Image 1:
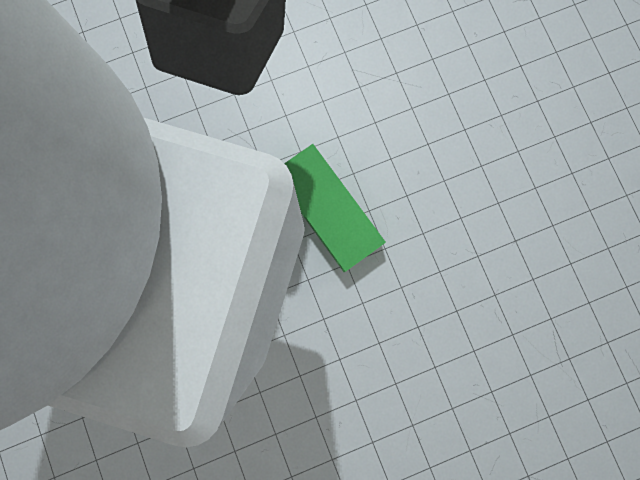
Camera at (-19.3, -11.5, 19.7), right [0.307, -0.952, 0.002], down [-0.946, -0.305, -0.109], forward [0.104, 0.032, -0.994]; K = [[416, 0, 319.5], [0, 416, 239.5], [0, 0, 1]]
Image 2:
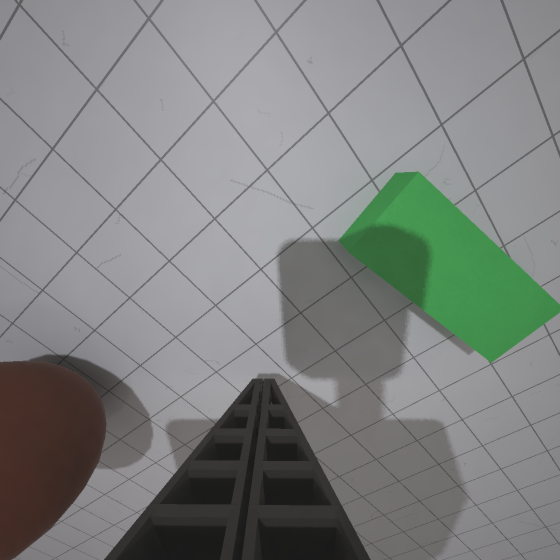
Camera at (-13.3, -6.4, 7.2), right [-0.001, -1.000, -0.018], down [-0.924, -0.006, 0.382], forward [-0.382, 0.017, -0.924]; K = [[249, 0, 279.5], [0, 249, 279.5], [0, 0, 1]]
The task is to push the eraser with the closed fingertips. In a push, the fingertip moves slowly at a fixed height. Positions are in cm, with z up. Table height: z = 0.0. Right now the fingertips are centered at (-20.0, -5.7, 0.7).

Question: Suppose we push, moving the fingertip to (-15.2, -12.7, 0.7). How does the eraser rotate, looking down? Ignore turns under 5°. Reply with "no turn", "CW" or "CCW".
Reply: CCW
